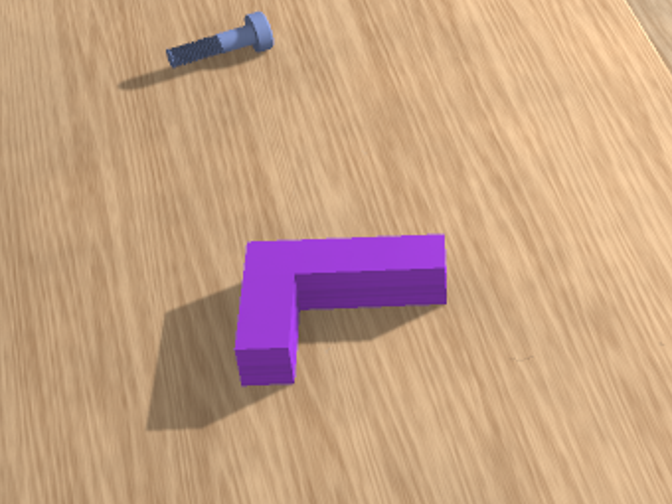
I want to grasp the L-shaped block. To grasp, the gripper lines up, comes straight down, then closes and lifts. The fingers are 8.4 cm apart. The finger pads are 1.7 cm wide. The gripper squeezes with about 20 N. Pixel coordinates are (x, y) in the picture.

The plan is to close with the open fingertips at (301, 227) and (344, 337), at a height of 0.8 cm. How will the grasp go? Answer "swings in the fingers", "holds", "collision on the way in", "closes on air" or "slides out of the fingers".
holds
